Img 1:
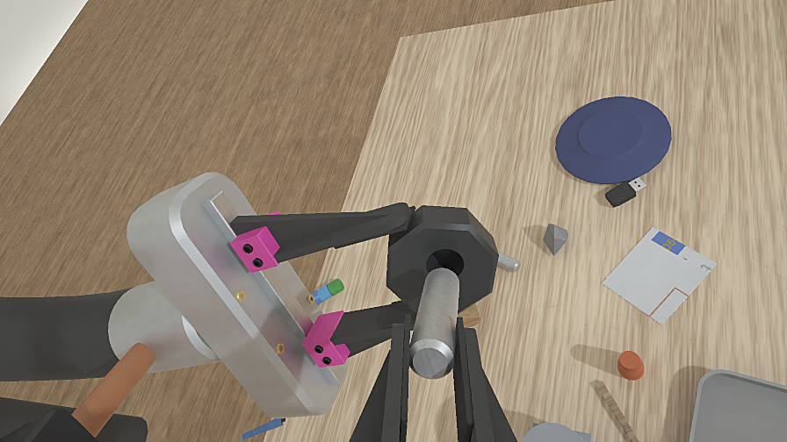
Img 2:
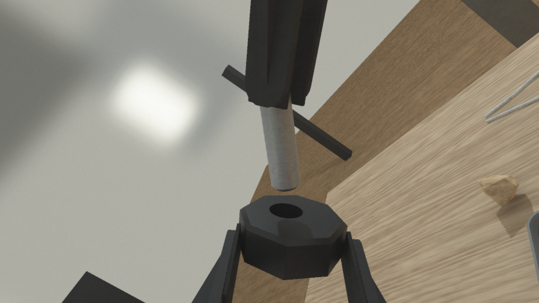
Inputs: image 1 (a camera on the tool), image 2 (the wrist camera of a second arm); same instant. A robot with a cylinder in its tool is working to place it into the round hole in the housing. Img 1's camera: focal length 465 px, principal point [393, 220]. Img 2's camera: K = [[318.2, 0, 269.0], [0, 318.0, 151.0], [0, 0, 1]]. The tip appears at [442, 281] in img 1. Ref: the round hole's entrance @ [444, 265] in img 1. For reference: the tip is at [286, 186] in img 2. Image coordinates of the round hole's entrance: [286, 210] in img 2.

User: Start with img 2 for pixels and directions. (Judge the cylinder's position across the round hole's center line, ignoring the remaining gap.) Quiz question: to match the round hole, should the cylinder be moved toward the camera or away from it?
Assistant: Away from it
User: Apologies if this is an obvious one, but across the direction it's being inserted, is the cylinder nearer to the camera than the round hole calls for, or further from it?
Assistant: nearer
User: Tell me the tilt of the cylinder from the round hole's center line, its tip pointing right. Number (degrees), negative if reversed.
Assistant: 13
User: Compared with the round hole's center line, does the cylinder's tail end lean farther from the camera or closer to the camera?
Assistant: closer
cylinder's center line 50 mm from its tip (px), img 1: [430, 359]
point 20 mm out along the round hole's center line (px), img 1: [448, 296]
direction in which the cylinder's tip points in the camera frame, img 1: [0.16, -0.30, 0.94]
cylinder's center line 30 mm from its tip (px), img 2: [277, 118]
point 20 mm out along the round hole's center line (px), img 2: [290, 167]
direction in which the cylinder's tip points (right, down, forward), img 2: [0.14, 0.95, 0.29]
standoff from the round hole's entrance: 12 mm
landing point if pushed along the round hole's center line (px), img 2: [283, 211]
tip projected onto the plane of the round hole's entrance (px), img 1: [440, 264]
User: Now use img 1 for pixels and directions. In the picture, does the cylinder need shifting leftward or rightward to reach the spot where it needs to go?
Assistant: It needs shifting rightward.
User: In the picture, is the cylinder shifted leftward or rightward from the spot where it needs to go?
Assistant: It's shifted leftward.
